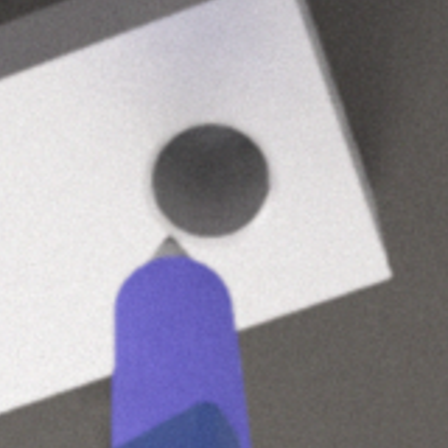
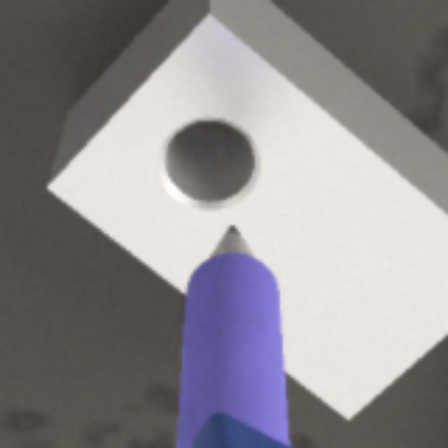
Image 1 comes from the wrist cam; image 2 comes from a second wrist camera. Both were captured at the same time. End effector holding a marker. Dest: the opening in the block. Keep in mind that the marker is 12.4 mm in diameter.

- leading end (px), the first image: (169, 240)
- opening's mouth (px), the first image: (210, 184)
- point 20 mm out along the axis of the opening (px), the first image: (211, 243)
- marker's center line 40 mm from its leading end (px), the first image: (178, 399)
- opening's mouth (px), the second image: (209, 164)
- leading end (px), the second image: (232, 229)
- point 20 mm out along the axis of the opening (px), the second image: (205, 227)
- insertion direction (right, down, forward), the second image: [0.04, -0.45, 0.89]
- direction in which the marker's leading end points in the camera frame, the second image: [0.03, -0.41, 0.91]
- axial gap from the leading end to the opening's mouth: 14 mm
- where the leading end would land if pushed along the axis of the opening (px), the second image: (233, 184)
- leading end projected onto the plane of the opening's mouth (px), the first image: (171, 198)
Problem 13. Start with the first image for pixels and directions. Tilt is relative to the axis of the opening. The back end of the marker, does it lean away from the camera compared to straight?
Yes
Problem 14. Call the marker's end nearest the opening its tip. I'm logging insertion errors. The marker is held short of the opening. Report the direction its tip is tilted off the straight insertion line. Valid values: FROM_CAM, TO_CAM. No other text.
TO_CAM
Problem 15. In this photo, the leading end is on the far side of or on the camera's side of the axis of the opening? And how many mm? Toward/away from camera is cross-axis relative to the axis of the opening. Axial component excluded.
far side, 2 mm
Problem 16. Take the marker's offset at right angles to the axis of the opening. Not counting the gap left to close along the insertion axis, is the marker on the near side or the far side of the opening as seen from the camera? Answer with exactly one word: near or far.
far
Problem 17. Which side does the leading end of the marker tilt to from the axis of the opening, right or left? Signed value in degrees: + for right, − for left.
-2
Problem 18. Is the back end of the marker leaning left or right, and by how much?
Right, 2°
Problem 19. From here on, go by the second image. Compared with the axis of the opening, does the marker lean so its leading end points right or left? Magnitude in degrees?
left, 1°
